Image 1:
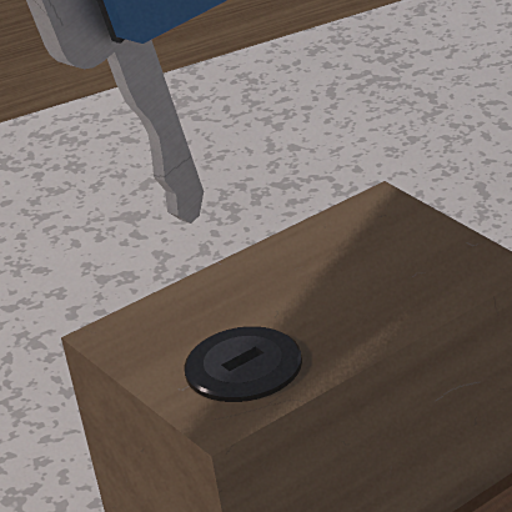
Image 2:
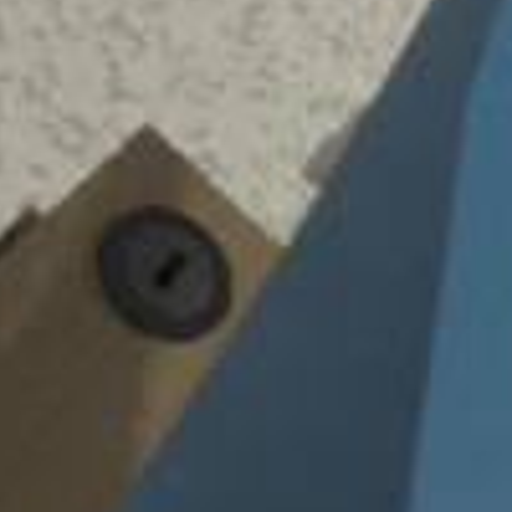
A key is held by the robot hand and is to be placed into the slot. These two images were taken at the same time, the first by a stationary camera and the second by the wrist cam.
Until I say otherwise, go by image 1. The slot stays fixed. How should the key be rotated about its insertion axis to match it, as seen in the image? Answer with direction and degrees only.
clockwise 14 degrees

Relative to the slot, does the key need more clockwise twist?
Yes.

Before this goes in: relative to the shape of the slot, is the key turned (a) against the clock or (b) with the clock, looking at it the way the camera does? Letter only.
a

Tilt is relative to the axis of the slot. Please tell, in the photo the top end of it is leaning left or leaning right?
left

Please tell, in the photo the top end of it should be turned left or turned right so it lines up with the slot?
right

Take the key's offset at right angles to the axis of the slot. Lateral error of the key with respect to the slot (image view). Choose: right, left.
Left

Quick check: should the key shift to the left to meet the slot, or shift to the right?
It should shift to the right.

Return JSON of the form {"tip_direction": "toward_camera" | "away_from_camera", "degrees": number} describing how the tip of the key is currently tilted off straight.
{"tip_direction": "away_from_camera", "degrees": 7}

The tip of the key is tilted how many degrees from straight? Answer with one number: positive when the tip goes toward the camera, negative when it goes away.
-7°

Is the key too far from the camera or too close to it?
Too close to the camera, by 0.7 mm.

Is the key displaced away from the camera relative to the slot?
No
